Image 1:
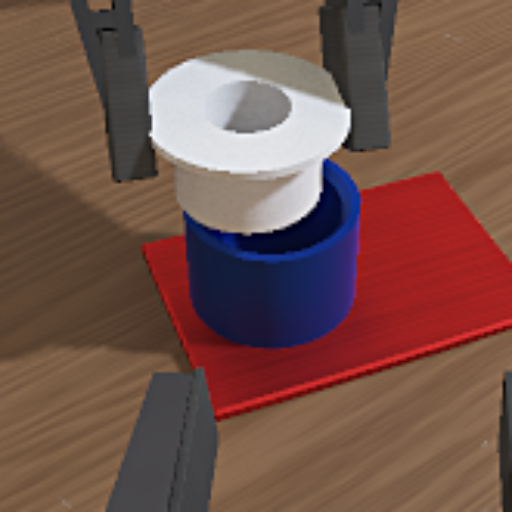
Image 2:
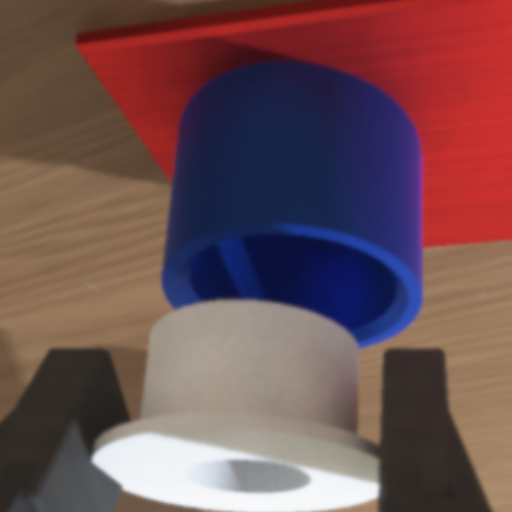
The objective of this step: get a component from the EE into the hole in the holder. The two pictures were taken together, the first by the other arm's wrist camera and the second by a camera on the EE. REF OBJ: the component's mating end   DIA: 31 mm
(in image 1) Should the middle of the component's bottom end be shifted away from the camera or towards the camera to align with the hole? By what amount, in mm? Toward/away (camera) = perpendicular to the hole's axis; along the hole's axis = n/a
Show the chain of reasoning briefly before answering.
Image 1: leading end at (247,184), hole at (271,200)
Image 2: leading end at (257,350), hole at (294,299)
Let g be the gap along the axis, d the offset away from image 1's camera, and s the offset to the right in image 1
s ≈ -5.1 mm
In image 1 it looks 3.3 mm out along the axis: 0.76 g + 0.65 d + 0.01 s = 3.3
In image 2 it looks 8.1 mm out along the axis: 0.88 g - 0.48 d + 0.01 s = 8.1
Solving: g = 7.4 mm, d = -3.5 mm
So: away, 3.5 mm
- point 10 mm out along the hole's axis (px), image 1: (271,163)
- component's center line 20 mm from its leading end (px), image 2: (248,477)
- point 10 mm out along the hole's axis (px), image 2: (291,359)
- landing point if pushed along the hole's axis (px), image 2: (260,307)
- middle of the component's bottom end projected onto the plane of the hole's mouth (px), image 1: (248,210)
